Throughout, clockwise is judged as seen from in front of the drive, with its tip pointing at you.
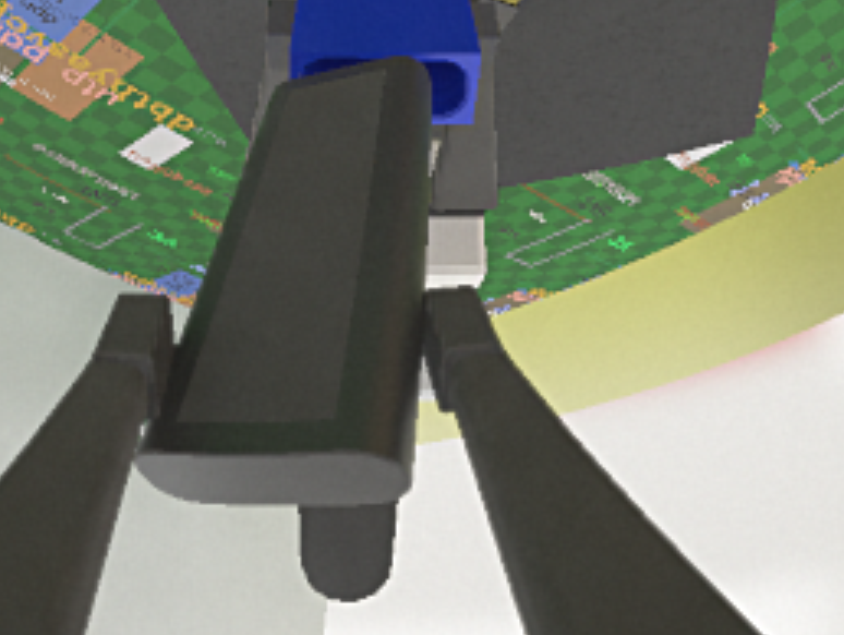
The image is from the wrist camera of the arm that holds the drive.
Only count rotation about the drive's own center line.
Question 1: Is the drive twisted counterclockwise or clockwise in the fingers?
Clockwise
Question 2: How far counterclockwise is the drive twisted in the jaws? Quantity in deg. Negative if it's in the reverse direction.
-19
